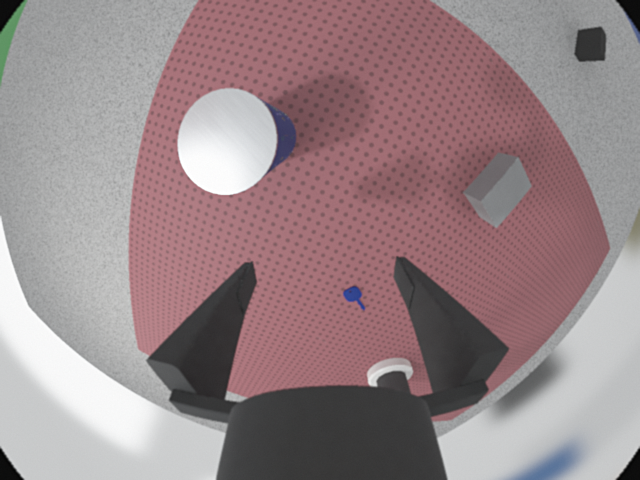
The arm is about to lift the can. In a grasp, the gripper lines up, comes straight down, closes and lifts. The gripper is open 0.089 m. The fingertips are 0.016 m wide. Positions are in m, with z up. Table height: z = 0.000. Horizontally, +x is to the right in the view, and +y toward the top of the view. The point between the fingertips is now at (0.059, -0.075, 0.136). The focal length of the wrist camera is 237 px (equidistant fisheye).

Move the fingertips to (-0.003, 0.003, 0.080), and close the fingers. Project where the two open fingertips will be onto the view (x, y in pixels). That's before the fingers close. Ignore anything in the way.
(192, 149) and (299, 135)

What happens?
It's held firmly, and lifts cleanly.
